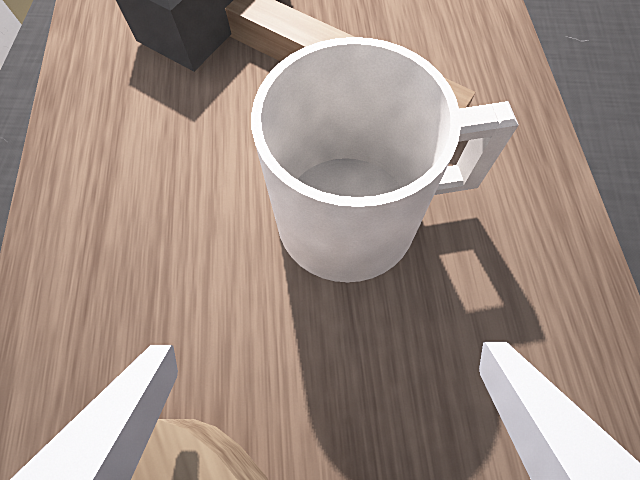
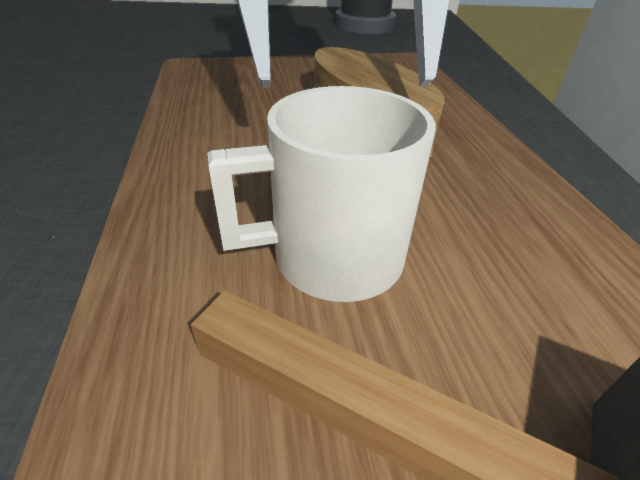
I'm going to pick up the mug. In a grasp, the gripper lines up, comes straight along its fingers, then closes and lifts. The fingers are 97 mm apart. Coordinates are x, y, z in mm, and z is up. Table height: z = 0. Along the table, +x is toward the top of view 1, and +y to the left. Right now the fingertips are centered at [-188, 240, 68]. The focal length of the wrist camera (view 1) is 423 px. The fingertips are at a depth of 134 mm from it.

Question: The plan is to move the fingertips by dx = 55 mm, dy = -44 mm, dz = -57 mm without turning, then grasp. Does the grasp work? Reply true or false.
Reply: false

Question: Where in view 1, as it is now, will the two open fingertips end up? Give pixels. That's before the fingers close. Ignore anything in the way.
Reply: [316, 257] and [515, 255]

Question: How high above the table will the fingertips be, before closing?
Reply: 11 mm
